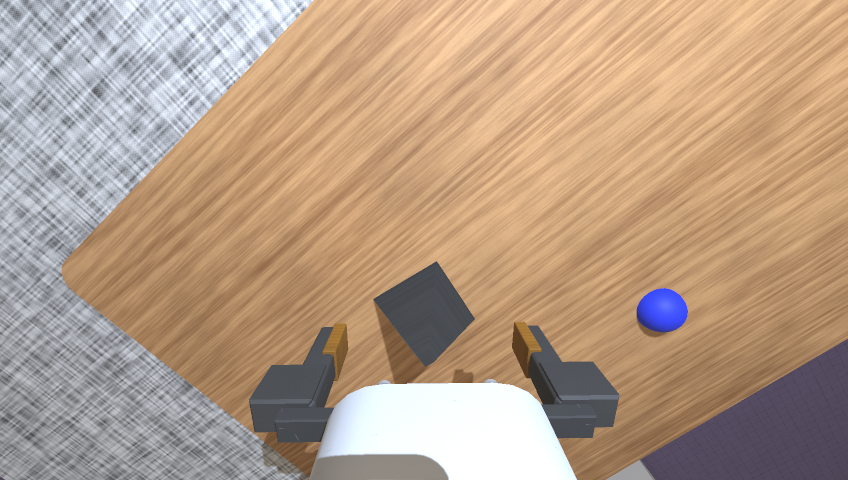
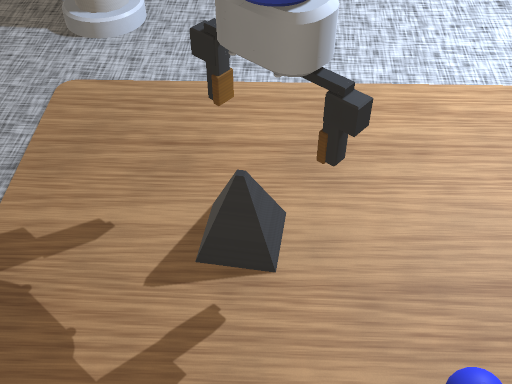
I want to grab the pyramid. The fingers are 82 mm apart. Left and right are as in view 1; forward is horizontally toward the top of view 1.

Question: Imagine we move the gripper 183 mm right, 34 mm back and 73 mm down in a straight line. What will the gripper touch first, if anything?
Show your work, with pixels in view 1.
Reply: Path of the gripper's tip: (430, 335) to (671, 318)
Height above the table: 83 mm to 11 mm
Nothing is in the way.
Answer: Nothing
